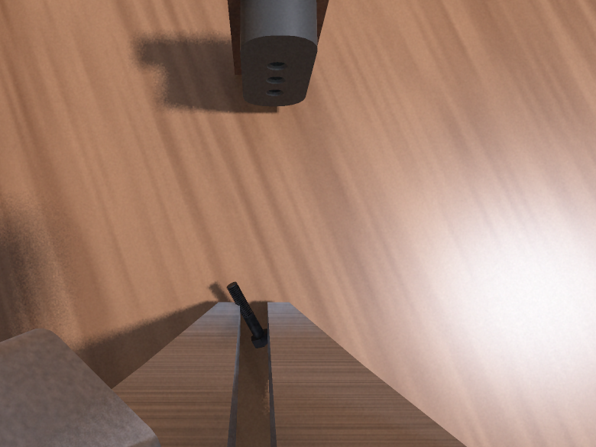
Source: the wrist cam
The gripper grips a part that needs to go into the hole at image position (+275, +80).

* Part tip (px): (231, 284)
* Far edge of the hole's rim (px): (275, 82)
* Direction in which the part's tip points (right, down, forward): [-0.46, -0.87, -0.16]
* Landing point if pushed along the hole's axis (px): (232, 101)
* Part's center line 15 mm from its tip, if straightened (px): (230, 346)
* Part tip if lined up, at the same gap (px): (277, 284)
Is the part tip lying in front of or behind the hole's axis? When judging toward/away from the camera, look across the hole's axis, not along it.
Behind
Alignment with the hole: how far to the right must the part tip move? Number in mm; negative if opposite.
+10.9
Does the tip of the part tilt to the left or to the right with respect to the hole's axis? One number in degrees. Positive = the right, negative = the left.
-28
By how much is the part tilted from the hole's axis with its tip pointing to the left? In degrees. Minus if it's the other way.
+28
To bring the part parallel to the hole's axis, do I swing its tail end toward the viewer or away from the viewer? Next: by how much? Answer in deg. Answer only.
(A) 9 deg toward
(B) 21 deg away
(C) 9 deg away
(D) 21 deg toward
D
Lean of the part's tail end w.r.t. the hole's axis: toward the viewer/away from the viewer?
Away
